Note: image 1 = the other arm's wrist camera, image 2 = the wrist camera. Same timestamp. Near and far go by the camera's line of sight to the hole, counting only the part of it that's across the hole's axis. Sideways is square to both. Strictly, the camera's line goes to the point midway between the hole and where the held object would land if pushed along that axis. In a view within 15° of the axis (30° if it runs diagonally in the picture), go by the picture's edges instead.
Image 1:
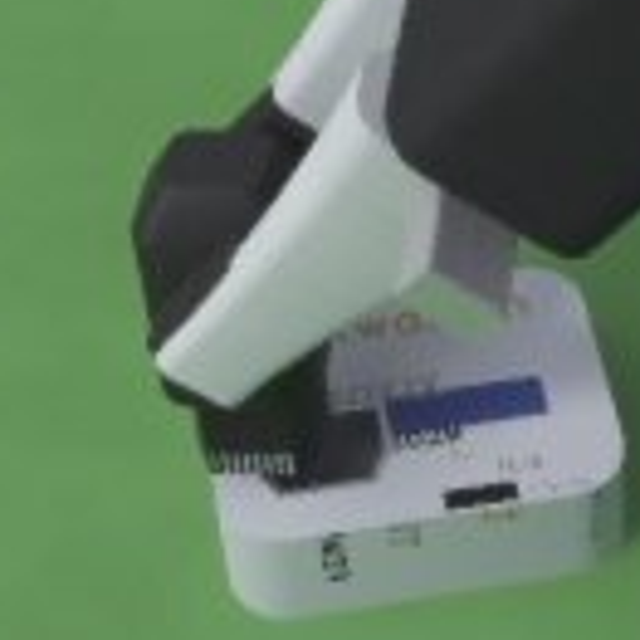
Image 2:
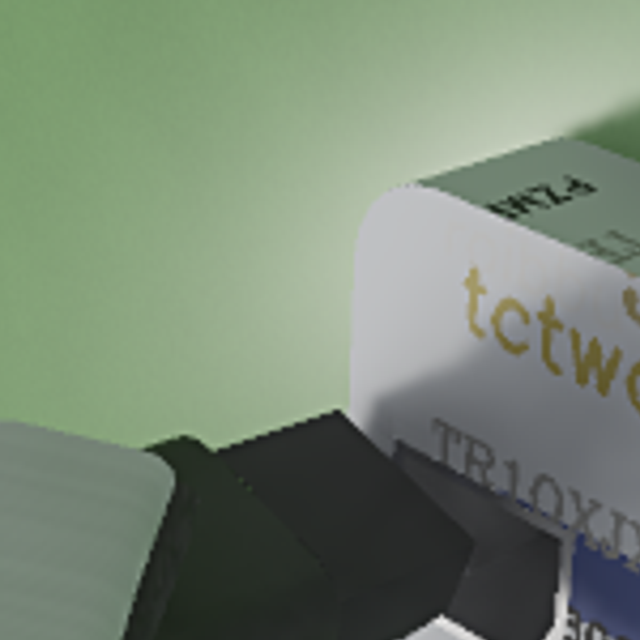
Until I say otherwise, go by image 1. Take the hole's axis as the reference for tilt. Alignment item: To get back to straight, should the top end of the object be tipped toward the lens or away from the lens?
The top end should be tipped 4° toward the lens.

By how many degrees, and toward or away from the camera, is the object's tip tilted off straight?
4 degrees, toward the camera.

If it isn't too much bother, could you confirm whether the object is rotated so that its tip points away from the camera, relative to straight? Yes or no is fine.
No

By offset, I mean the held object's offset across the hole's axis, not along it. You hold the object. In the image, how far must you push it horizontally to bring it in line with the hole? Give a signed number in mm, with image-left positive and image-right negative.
-7.3 mm

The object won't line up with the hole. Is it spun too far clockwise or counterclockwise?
It's spun 16° too far clockwise.
